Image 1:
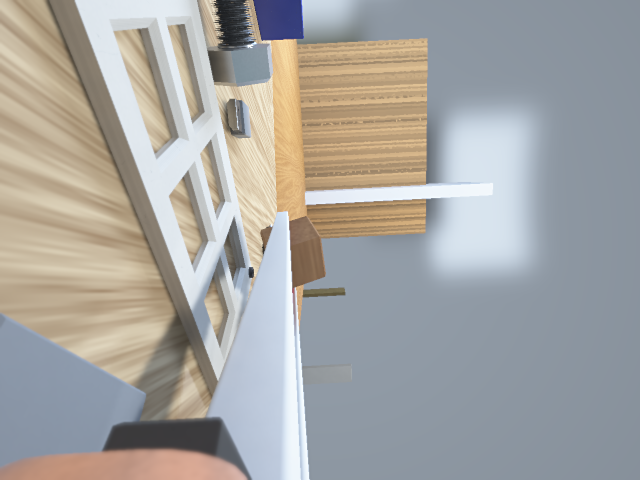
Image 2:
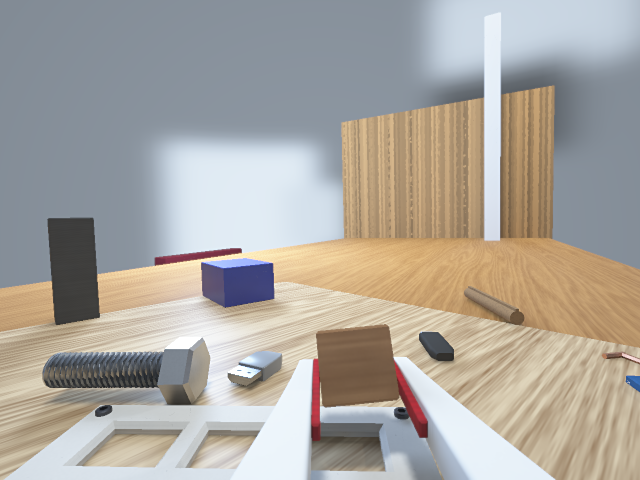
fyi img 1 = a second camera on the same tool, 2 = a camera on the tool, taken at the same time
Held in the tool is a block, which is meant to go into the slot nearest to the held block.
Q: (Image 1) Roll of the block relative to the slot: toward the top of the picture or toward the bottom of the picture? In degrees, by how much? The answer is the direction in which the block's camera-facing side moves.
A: down, 3°
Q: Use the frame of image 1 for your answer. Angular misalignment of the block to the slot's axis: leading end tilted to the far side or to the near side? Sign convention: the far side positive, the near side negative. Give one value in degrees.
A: -11
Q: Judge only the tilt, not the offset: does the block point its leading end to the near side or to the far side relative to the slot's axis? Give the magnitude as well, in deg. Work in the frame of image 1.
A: near side, 11°
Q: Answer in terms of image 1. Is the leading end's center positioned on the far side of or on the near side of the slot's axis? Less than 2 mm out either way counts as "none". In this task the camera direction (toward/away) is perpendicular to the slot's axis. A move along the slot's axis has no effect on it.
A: far side
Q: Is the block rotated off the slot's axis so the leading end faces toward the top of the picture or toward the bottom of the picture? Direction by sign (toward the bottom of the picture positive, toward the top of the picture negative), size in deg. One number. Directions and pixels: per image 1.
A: 15
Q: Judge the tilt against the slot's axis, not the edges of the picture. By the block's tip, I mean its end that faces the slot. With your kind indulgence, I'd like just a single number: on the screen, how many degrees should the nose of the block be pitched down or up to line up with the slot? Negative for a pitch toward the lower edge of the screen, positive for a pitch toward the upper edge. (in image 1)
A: +15°
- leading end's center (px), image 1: (269, 261)
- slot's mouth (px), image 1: (236, 258)
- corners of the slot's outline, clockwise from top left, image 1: (234, 220), (244, 267), (237, 295), (225, 246)
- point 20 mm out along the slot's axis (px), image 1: (281, 255)
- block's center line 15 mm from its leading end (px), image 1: (300, 251)
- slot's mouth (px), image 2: (342, 444)
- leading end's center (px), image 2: (358, 399)
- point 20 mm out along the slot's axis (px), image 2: (341, 385)
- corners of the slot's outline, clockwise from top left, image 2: (305, 425), (378, 426), (386, 466), (299, 465)
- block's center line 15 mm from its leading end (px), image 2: (353, 352)
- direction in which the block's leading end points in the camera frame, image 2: [0.10, 0.96, -0.27]
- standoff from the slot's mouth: 13.5 mm
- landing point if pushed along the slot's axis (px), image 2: (359, 437)
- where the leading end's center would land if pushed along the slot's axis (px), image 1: (239, 263)
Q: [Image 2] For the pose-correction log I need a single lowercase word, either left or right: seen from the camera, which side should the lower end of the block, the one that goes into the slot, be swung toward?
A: left
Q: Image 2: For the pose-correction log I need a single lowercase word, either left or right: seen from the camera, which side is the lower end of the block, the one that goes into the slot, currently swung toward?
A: right
